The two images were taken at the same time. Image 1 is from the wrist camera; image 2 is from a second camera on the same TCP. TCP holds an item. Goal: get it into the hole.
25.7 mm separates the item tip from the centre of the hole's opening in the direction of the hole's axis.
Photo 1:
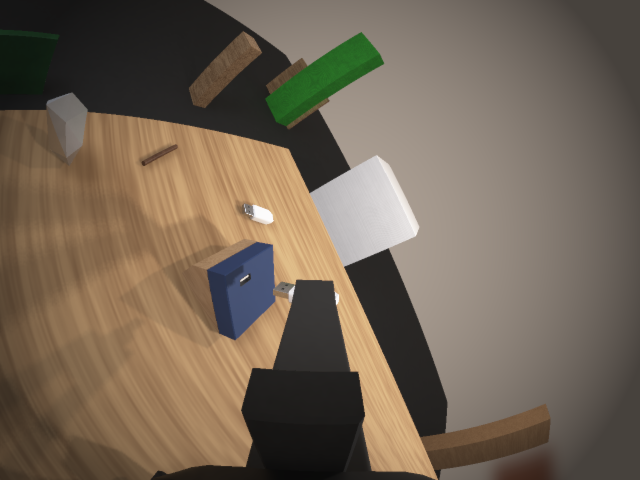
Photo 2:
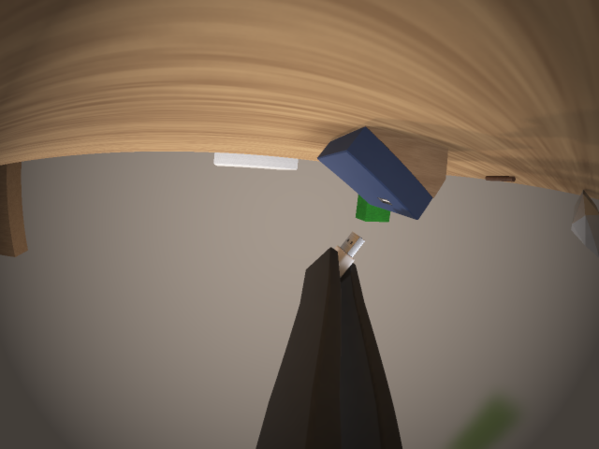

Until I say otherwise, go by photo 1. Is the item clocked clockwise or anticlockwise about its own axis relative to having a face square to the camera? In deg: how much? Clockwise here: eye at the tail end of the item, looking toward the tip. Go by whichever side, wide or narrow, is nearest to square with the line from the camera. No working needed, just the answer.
34 degrees anticlockwise

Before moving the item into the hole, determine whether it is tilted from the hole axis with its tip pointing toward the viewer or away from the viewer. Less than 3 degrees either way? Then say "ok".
ok
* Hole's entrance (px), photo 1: [245, 279]
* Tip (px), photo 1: [277, 288]
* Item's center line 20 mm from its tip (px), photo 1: [305, 294]
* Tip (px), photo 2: [358, 235]
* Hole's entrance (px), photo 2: [384, 201]
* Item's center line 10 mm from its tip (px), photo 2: [348, 249]
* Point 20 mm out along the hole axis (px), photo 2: [364, 228]
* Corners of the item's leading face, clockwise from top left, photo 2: [352, 231], [359, 236], [365, 240], [357, 235]
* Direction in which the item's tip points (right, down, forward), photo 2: [0.60, -0.79, -0.08]
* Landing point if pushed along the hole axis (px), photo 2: [384, 201]
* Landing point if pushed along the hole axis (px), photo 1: [245, 279]
